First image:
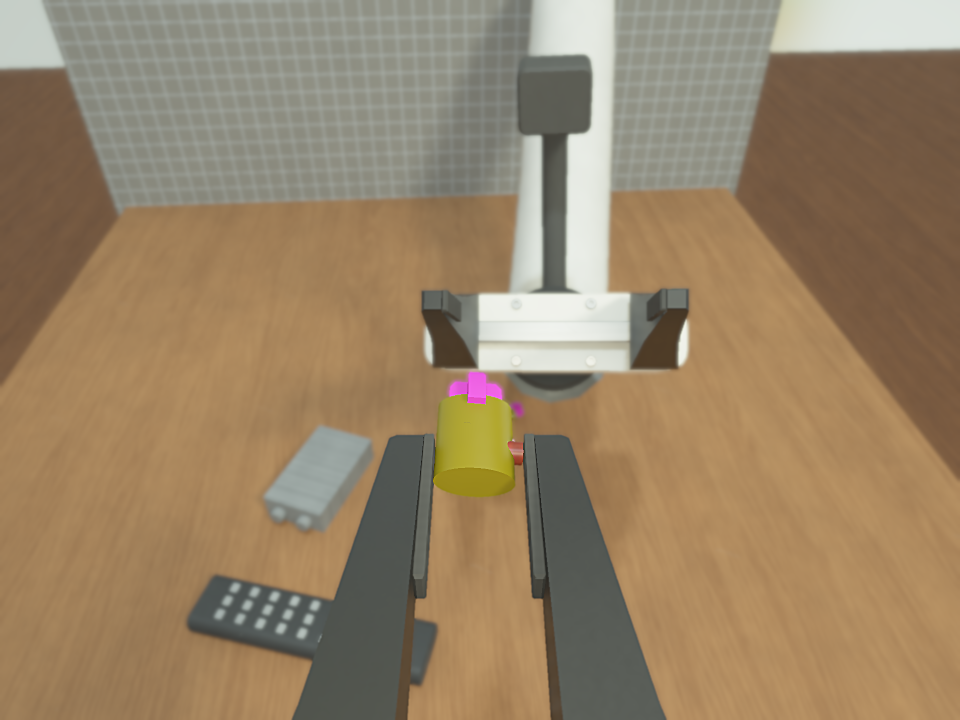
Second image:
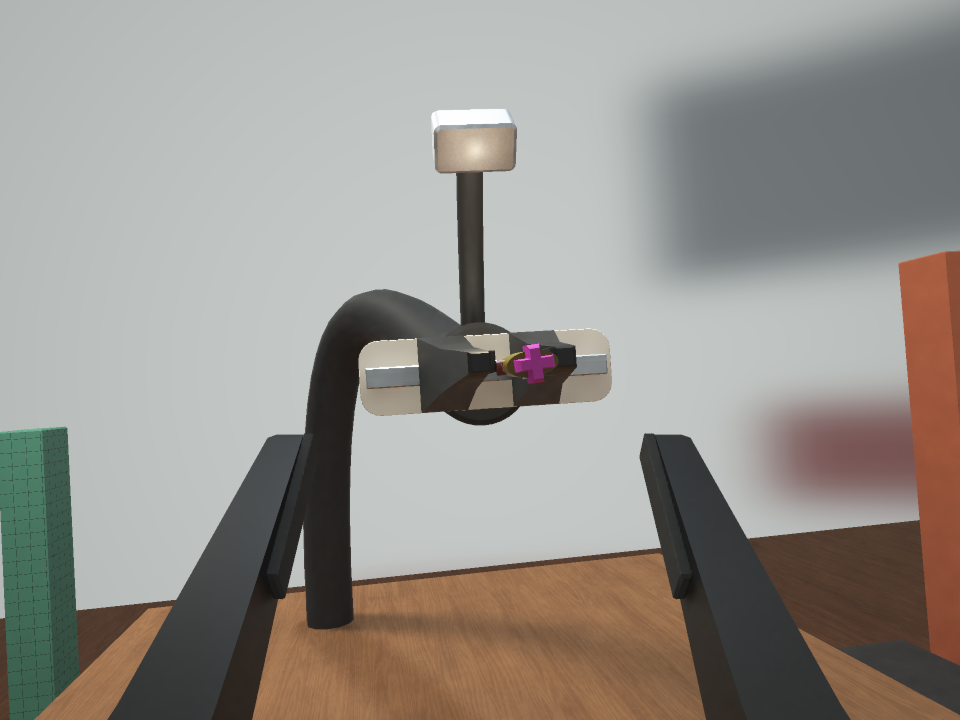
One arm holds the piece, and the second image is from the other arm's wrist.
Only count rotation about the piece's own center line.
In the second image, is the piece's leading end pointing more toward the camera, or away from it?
Toward
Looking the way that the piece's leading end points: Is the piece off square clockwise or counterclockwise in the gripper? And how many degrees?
Clockwise, 5°
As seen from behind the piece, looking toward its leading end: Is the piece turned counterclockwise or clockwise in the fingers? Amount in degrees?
Clockwise, 5°
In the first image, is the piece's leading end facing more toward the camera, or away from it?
Away
